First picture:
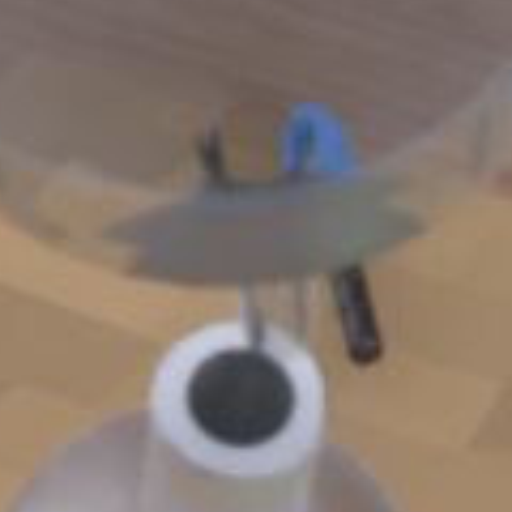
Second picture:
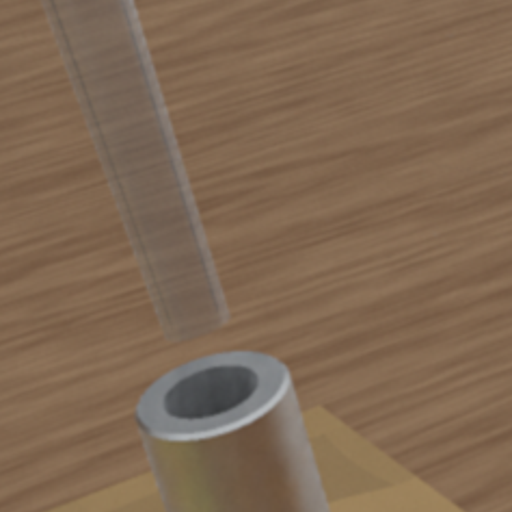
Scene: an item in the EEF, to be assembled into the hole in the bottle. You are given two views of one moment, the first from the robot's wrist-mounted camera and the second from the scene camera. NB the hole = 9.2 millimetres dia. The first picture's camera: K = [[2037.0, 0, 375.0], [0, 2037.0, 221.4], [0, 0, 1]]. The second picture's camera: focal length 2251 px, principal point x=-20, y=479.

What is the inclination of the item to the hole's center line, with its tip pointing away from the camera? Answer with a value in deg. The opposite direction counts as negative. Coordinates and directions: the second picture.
-10
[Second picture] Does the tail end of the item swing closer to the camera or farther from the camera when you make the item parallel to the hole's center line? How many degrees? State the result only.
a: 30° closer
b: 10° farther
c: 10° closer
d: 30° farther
c
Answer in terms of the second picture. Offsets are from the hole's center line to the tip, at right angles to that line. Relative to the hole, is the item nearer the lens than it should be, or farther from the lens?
Nearer
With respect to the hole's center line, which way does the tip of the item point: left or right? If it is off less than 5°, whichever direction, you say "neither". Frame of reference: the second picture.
neither
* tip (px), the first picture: x=280, y=324
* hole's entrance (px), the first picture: x=241, y=396
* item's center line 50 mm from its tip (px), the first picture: x=241, y=27
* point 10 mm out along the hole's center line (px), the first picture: x=249, y=343
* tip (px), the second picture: x=197, y=326
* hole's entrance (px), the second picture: x=210, y=391
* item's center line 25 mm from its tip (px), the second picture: x=108, y=63
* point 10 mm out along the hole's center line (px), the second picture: x=181, y=299
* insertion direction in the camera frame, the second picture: [0.31, 0.82, 0.48]
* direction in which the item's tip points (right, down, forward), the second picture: [0.34, 0.89, 0.32]
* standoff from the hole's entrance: 8.6 mm
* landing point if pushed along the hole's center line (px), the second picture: x=222, y=407
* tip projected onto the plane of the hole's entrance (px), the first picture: x=272, y=370
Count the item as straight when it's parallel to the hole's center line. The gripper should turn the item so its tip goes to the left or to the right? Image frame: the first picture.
So the tip goes to the left.
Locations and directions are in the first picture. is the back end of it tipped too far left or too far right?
left
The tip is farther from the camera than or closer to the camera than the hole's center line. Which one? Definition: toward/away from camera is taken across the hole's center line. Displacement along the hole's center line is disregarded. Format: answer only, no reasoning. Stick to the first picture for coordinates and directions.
farther
